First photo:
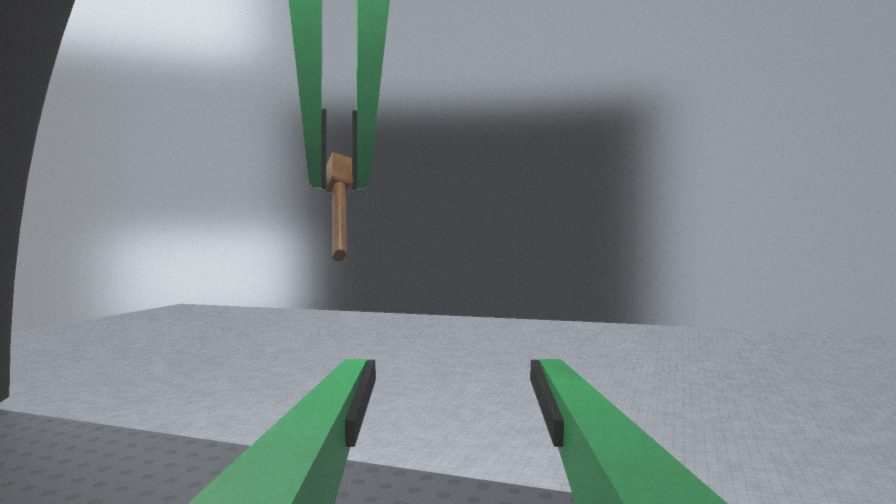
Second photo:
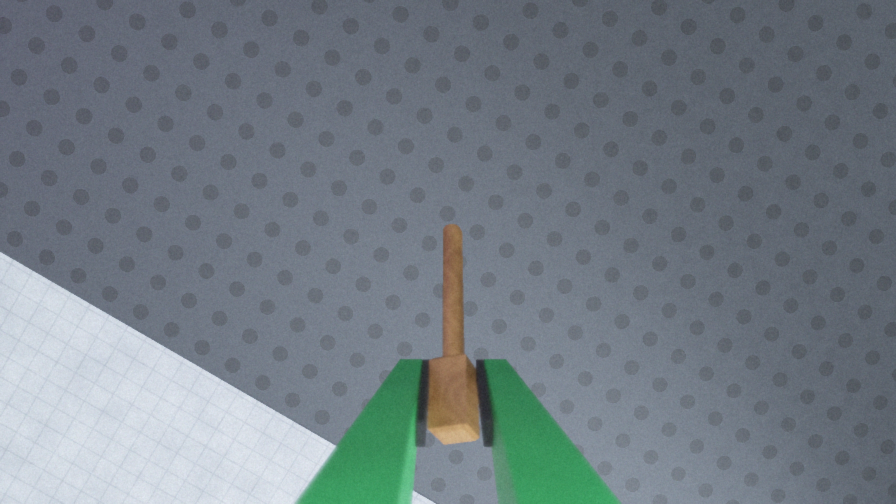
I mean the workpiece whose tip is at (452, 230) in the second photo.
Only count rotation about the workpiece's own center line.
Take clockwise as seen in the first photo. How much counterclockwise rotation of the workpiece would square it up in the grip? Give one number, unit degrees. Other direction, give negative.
+20

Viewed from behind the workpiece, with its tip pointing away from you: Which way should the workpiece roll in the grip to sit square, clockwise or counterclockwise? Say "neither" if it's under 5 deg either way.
clockwise

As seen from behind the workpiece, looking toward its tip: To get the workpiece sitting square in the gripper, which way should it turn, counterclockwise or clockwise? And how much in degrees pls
clockwise, 20 deg
